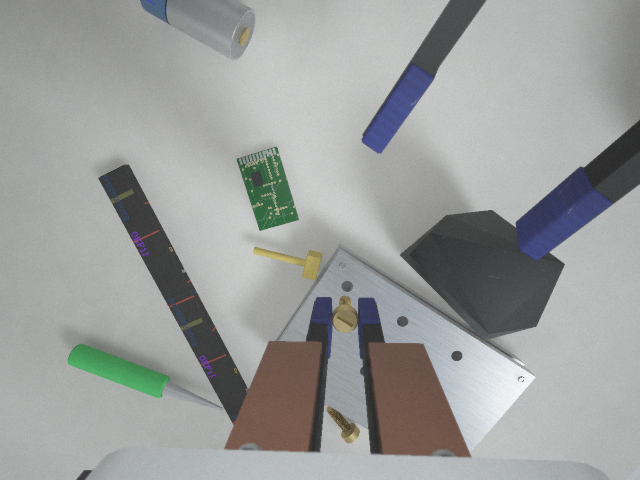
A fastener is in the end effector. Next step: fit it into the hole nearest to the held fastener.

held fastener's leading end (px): [345, 300]
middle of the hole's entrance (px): [347, 286]
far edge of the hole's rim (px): [347, 291]
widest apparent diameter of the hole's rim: 12 px
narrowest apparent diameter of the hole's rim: 11 px
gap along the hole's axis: 21 mm
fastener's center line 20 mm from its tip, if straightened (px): [345, 316]
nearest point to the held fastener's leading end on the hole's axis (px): [347, 299]
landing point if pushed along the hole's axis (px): [345, 287]

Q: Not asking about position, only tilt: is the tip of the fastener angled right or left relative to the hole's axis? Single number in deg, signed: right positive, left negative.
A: 0
